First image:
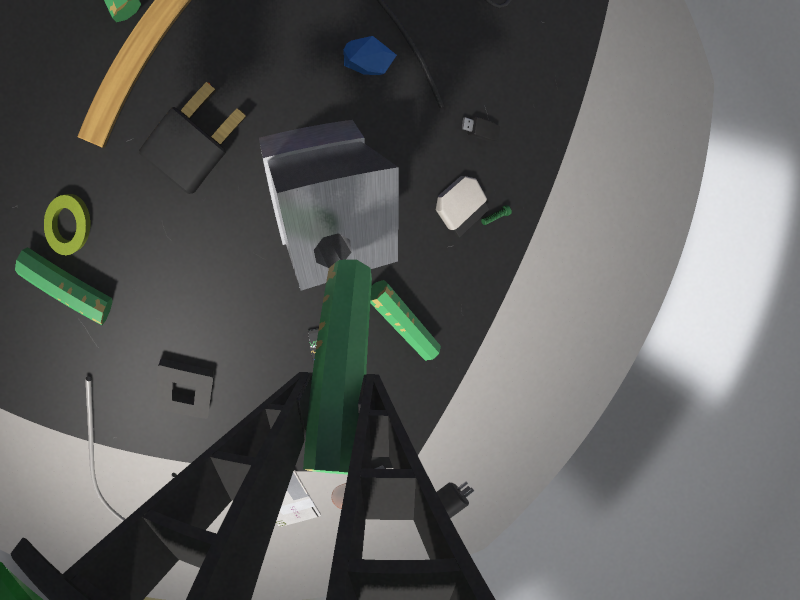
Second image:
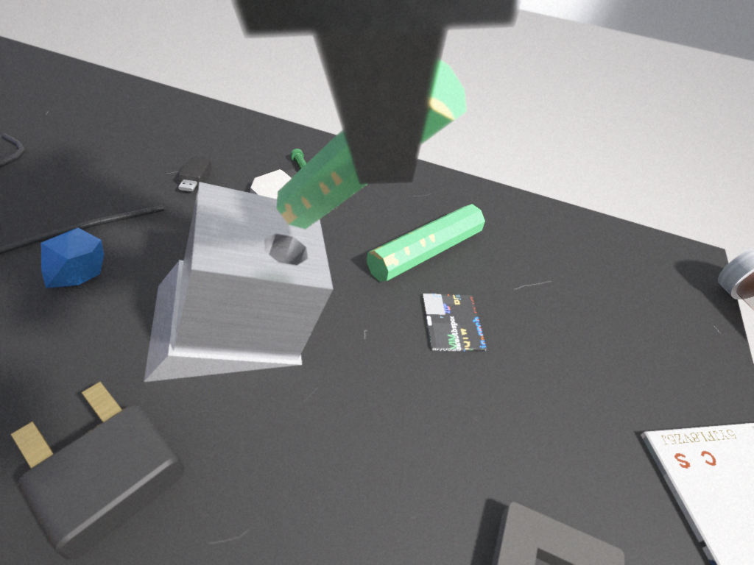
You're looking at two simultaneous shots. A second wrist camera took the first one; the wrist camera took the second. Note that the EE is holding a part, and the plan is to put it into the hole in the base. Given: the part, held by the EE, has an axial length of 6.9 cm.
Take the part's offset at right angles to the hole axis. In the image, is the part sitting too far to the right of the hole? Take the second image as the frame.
No
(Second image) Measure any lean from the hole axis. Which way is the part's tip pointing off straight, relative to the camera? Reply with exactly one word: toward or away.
away
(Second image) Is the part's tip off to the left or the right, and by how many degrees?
The left, 18°
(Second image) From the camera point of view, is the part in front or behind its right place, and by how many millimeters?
Behind, 1.3 mm
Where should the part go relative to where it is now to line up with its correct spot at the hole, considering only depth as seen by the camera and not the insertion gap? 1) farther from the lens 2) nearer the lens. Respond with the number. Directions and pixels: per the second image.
2
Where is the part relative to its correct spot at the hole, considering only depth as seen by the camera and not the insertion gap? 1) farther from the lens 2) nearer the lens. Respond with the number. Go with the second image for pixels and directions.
1
